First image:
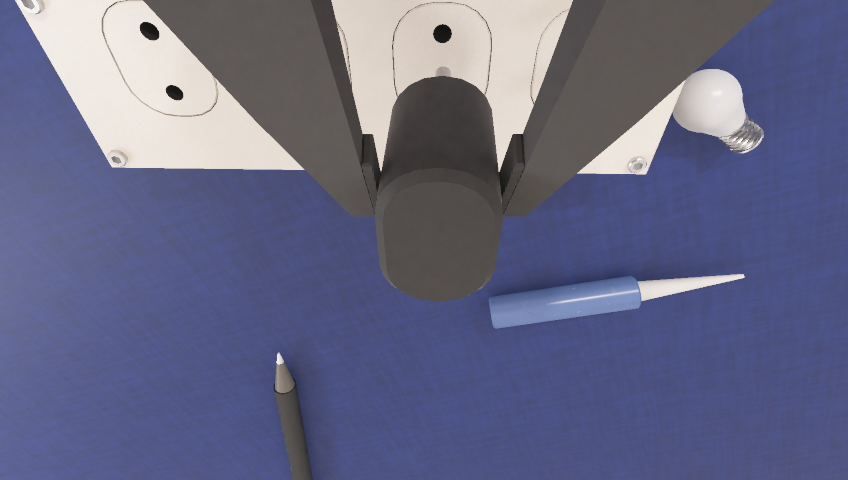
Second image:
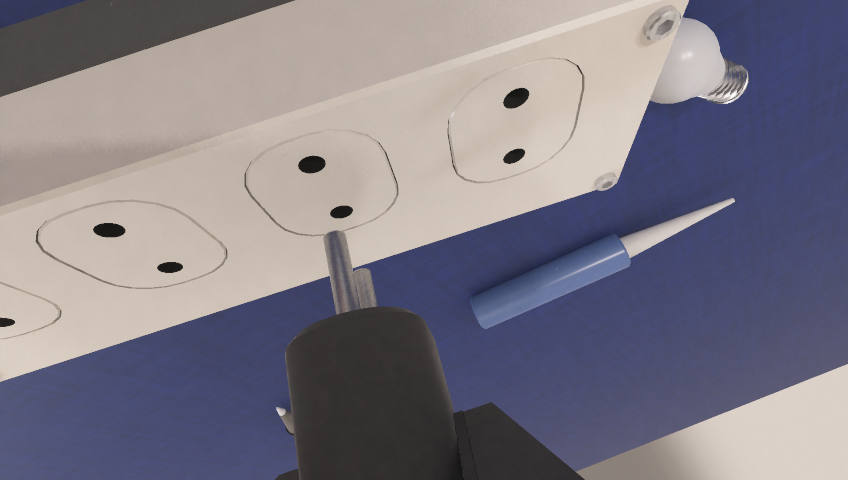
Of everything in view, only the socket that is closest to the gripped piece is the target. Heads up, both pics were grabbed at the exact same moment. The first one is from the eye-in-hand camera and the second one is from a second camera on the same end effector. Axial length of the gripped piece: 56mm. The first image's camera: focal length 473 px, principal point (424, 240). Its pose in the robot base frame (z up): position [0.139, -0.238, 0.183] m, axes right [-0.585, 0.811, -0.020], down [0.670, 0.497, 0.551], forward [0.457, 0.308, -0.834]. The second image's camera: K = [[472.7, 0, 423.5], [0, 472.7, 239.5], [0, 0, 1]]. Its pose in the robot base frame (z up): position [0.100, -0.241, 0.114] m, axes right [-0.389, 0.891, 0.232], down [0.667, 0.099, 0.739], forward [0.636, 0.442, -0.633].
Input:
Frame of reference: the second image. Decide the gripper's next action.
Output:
Move the gripped piece 1 mm left and 5 mm to the near side. Then guide it straight in.
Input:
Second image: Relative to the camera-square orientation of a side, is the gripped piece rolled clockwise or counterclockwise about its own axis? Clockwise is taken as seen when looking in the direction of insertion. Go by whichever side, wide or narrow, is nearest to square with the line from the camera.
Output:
Counterclockwise
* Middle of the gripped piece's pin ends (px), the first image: (442, 105)
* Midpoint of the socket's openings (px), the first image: (441, 66)
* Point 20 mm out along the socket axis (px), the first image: (441, 100)
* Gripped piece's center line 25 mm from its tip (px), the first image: (440, 157)
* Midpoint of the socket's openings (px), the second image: (328, 190)
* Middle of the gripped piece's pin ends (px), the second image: (348, 254)
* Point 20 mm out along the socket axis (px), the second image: (346, 273)
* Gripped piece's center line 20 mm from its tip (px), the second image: (366, 346)
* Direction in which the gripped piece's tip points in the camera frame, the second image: [-0.25, -0.86, 0.46]
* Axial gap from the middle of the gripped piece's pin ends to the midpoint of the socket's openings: 14 mm
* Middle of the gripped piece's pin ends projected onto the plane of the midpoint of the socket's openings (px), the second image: (336, 202)
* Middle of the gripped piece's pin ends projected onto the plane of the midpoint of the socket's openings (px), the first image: (441, 82)
